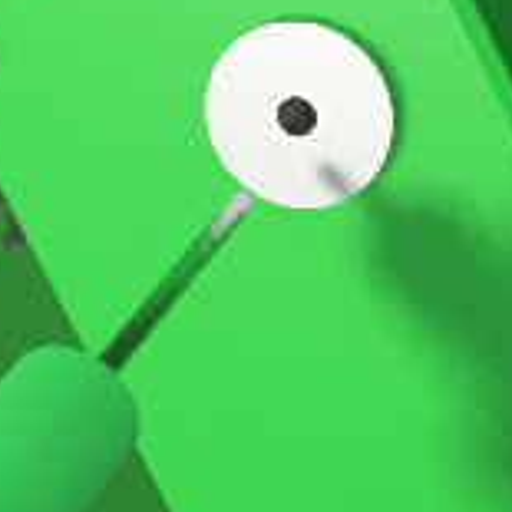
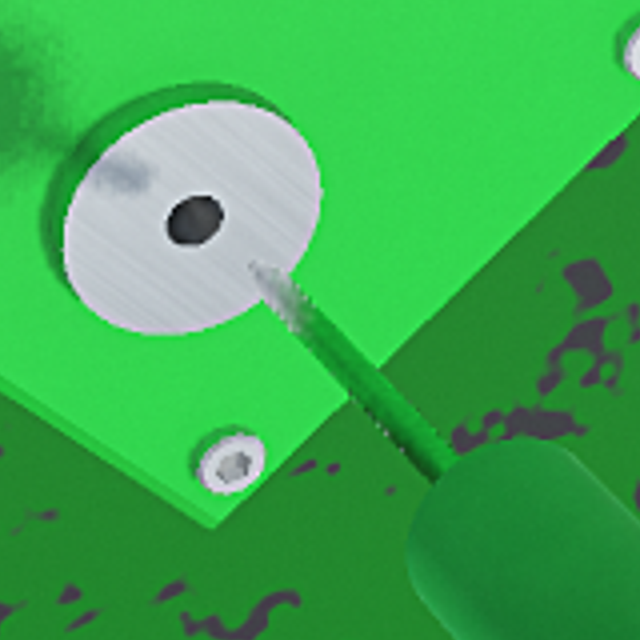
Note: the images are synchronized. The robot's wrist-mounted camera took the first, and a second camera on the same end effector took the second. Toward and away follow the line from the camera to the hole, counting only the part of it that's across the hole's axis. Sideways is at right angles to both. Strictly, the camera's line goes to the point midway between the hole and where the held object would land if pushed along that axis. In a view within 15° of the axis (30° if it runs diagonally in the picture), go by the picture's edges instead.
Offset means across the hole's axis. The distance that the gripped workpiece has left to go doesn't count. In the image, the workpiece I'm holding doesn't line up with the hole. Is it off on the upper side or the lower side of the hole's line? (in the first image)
lower
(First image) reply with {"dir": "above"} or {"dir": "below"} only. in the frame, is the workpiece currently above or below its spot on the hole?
{"dir": "below"}
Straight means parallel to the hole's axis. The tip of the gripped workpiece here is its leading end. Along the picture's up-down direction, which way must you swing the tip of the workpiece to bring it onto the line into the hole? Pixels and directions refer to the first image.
Downward
